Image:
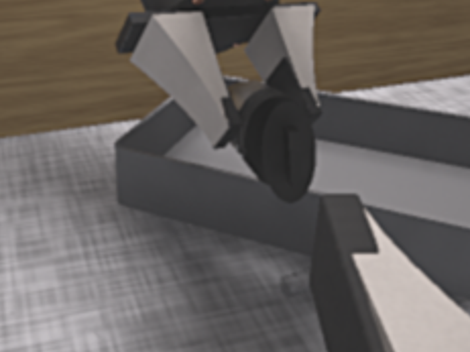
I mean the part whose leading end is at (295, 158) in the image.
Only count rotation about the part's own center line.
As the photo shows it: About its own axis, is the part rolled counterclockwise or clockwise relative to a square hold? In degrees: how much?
counterclockwise, 5°
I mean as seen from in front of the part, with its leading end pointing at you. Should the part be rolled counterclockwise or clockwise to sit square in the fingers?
clockwise
